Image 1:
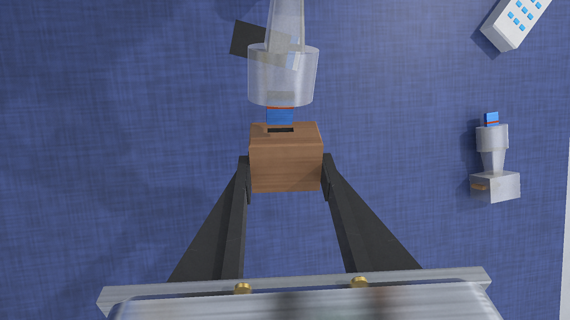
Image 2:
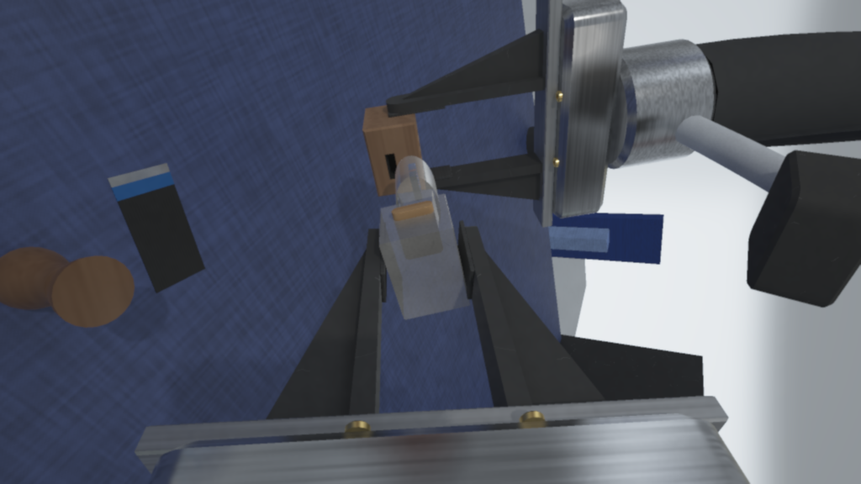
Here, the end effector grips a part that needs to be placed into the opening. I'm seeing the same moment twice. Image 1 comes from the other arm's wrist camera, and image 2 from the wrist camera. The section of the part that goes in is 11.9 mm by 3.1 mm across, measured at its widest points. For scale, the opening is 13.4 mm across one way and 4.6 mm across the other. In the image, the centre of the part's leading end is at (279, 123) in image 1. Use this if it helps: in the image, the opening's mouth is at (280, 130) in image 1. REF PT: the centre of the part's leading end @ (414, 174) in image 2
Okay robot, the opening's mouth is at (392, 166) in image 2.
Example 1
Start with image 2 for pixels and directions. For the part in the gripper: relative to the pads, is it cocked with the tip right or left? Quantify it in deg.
left, 1 deg

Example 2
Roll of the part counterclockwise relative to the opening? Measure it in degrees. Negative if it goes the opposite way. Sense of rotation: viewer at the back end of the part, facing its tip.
4

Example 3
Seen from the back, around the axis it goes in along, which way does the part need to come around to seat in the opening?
Clockwise

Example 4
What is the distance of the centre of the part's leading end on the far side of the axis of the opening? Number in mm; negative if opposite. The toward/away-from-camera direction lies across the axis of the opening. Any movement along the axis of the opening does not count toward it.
-0.2

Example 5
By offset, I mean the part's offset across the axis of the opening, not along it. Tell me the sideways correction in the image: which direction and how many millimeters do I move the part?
Left, 10.3 mm

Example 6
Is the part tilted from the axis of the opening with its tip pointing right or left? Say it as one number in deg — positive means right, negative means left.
-1

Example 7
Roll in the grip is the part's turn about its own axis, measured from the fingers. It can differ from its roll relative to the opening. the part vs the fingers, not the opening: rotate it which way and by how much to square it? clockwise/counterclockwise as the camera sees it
clockwise, 13°

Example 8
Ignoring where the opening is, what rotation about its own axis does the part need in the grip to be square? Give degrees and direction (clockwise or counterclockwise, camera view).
13° clockwise

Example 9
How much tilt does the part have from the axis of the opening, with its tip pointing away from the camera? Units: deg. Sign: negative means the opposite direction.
4

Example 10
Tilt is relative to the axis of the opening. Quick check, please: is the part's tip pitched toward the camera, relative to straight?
No
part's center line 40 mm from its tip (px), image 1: (285, 30)
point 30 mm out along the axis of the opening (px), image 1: (280, 71)
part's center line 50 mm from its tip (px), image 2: (421, 229)
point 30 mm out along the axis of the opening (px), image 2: (392, 198)
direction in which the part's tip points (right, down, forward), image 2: [-0.08, -0.54, 0.84]
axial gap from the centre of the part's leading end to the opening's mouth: 9.3 mm
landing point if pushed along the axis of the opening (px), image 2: (413, 165)
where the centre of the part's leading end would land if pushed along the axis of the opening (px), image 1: (279, 140)
